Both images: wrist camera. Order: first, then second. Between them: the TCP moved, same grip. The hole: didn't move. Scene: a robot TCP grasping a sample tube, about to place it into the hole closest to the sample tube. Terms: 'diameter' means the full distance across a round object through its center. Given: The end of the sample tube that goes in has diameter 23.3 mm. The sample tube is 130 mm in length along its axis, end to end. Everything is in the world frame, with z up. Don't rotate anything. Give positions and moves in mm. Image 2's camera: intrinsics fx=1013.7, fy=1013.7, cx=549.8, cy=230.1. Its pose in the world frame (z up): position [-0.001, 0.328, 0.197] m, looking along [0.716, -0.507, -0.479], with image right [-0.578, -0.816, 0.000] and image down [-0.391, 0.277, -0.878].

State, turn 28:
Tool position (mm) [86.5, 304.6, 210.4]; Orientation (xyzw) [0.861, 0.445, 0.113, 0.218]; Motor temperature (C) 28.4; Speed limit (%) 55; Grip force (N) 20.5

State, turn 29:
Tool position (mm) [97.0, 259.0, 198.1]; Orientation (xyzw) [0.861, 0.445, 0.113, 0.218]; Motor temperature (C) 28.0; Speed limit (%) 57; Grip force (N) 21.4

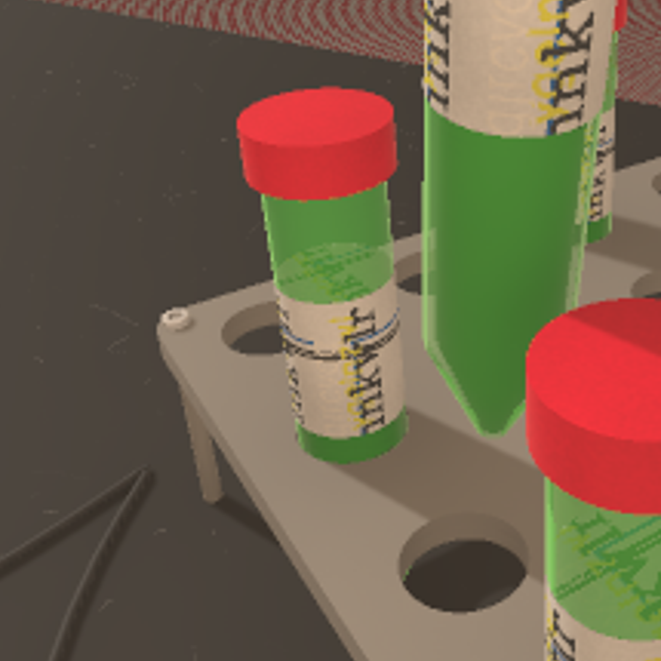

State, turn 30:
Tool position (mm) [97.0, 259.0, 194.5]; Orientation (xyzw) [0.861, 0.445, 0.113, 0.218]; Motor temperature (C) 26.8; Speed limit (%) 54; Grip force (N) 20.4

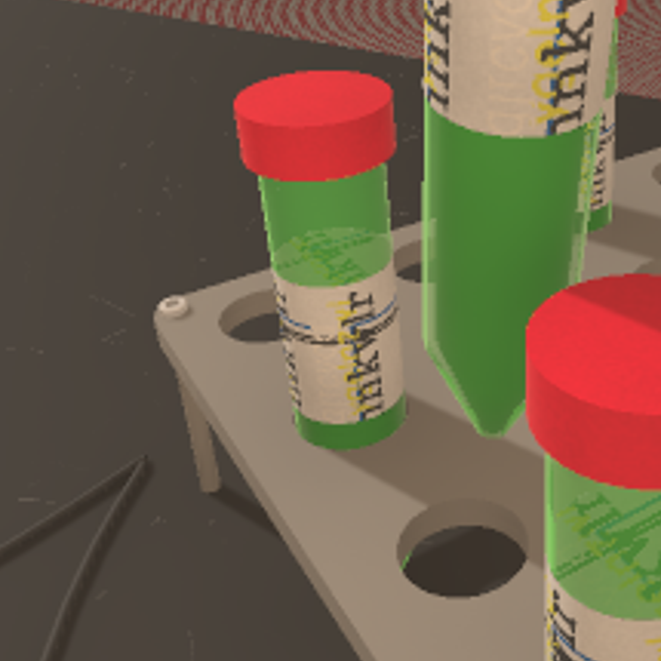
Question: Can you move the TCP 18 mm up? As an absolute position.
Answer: [97.0, 259.0, 212.5]
